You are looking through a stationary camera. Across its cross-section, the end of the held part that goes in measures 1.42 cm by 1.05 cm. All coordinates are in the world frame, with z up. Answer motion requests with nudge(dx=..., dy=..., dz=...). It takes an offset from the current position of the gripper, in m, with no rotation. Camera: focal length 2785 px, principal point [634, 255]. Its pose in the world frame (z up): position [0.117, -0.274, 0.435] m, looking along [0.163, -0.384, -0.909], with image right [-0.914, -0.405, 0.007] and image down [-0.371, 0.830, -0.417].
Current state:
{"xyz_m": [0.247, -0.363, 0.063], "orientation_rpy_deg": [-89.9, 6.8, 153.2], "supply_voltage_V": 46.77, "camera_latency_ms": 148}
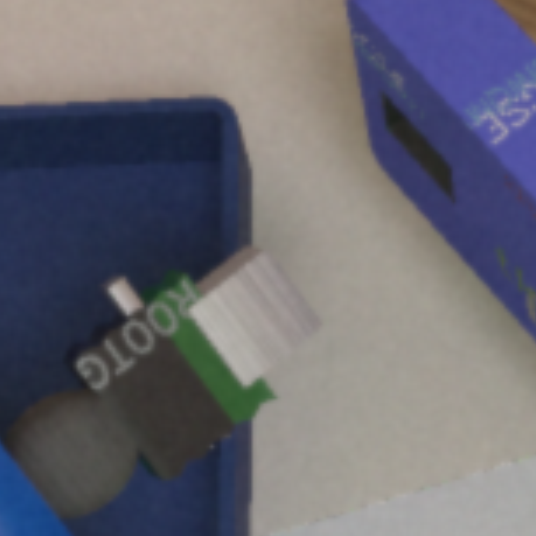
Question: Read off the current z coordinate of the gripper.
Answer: 0.063
